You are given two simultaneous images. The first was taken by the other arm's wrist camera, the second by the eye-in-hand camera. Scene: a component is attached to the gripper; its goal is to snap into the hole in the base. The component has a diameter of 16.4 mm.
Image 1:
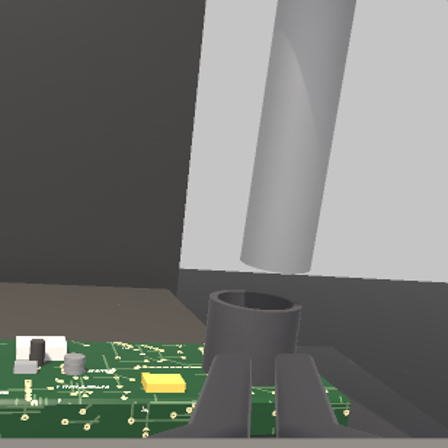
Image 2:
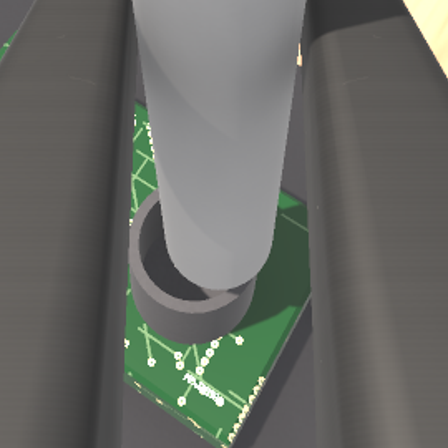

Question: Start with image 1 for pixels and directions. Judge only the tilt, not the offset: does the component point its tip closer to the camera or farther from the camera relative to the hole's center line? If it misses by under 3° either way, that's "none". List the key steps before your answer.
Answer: Tip at [275, 263]
50 mm back along its center line: [311, 37]
If it were straight, that would be at [303, 38]
The difference has a component of 2.7 px closer to the camera
At about 0.8 px/mm, that's 2.7 / 0.8 = 3.4 mm
Its rear end leans asin(3.4 / 50) = 4° that way, so its tip points farther from the camera
Answer: Farther
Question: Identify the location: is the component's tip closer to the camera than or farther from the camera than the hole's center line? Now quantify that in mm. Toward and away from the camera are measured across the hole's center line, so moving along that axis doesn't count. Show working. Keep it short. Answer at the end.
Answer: Image 1: tip at [275, 263], hole at [255, 300]
Image 2: tip at [219, 232], hole at [194, 242]
Let g be the gap along the axis, d the offset away from image 1's camera, and s the offset to the right in image 1
s ≈ 3.4 mm
In image 1 it looks 8.9 mm out along the axis: 0.98 g + 0.21 d = 8.9
In image 2 it looks 3.7 mm across the axis (right is positive): 0.77 d + 0.64 s = 3.7
Solving: g = 8.7 mm, d = 2.0 mm
Answer: 2.0 mm farther
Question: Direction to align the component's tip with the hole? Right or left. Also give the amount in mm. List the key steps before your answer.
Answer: Tip at [275, 263], hole at [255, 300]
Gap along the axis ≈ 8.7 mm
Pushed straight in, it lands at [270, 300]
Its miss has a component of 14.9 px right
Scale that way ≈ 4.33 px/mm
Offset = 14.9 / 4.33 = 3.4 mm
Answer: 3.4 mm left
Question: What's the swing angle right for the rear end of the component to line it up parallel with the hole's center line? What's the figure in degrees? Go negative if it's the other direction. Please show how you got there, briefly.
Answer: Tip at [275, 263]
50 mm back along its center line: [311, 37]
If it were straight, that would be at [303, 38]
The difference has a component of 7.3 px right
At about 4.64 px/mm, that's 7.3 / 4.64 = 1.6 mm
Its rear end leans asin(1.6 / 50) = 2° that way, so its tip points left
Answer: -2
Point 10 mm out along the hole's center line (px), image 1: [260, 257]
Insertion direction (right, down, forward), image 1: [-0.12, 0.98, 0.17]
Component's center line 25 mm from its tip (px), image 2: [219, 176]
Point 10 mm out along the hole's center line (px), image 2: [195, 218]
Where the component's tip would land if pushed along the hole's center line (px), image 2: [217, 252]
